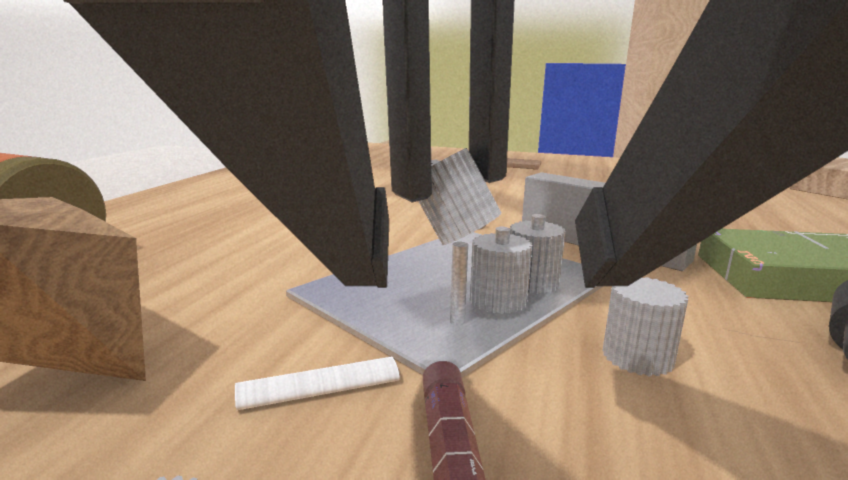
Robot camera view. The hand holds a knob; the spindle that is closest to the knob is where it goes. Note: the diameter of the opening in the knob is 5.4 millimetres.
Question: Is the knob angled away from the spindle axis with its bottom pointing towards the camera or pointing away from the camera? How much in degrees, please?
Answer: Towards, 11°
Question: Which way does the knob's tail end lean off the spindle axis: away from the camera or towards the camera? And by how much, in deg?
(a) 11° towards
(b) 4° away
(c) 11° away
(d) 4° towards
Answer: c
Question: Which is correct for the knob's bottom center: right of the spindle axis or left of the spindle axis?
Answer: Right
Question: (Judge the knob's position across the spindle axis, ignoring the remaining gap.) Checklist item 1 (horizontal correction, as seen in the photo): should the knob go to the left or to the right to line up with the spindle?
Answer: Left
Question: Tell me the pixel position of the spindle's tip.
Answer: (460, 244)
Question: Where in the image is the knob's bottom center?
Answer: (471, 228)
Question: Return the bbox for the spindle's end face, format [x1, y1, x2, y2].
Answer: [452, 241, 468, 247]
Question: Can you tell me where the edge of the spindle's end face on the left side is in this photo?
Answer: (452, 243)
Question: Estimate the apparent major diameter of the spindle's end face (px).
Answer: 16 px
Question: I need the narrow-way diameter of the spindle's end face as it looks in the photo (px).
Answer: 5 px
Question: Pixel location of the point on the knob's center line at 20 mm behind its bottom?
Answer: (440, 171)
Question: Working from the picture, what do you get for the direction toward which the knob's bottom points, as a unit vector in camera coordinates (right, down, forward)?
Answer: [0.48, 0.87, 0.08]
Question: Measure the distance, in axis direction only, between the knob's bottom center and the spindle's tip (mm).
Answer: 5.7 mm
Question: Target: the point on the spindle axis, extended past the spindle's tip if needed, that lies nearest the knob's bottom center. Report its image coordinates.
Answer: (461, 227)
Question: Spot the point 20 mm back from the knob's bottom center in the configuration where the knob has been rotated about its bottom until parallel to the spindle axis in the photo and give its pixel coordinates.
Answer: (474, 164)
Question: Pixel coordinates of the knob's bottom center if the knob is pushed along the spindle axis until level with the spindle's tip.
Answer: (470, 246)
